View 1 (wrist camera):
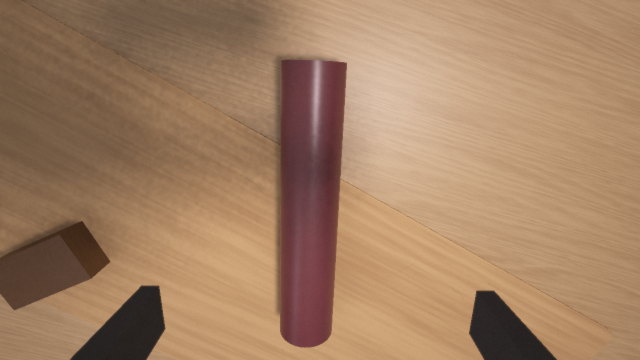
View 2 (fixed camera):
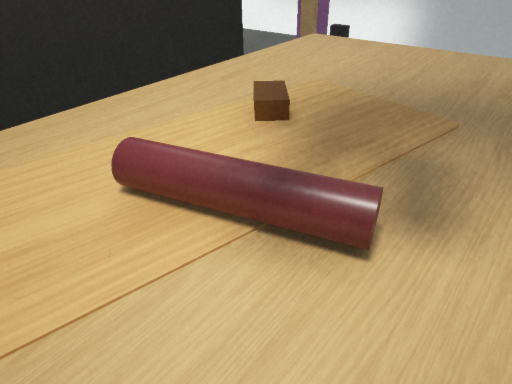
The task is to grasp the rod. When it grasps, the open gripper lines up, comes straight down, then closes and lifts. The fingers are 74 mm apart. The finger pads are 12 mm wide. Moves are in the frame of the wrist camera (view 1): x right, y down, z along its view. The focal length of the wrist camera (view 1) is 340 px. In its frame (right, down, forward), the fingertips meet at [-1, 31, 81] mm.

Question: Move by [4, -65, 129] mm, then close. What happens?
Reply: It's held firmly, and lifts cleanly.

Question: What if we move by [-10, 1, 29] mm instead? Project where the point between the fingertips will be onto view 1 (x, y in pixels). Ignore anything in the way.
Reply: [286, 277]
